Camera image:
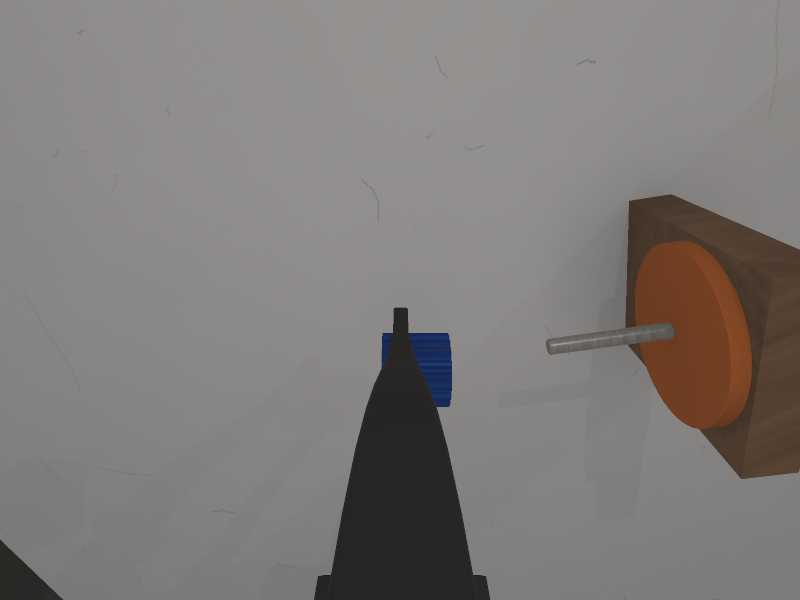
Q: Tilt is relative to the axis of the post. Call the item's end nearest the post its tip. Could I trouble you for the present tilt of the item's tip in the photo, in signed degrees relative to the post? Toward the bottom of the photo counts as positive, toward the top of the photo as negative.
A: +8°
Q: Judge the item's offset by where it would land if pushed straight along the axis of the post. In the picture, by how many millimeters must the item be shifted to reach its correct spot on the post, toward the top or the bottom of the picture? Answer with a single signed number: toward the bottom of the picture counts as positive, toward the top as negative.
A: -2.9 mm
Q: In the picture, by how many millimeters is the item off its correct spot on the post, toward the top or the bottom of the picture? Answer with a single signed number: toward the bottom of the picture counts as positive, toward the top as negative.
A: +2.9 mm
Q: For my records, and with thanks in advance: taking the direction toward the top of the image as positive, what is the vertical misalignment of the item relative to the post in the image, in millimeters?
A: -2.9 mm
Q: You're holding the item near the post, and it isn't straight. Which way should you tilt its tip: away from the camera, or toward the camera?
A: toward
